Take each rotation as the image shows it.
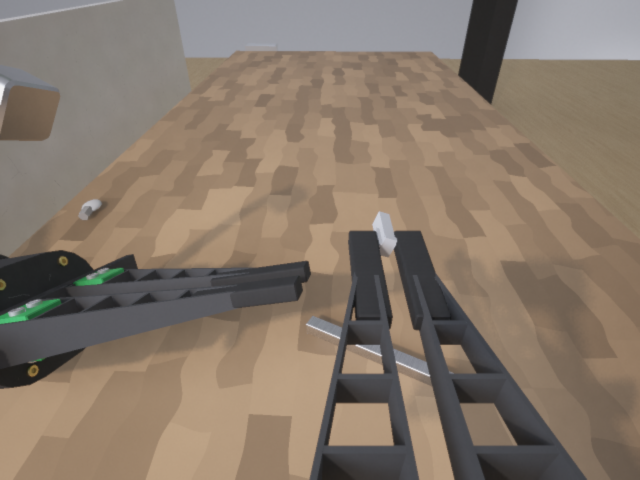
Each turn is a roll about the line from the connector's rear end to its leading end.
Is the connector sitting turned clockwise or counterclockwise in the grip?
clockwise

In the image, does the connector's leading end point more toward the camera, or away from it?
away
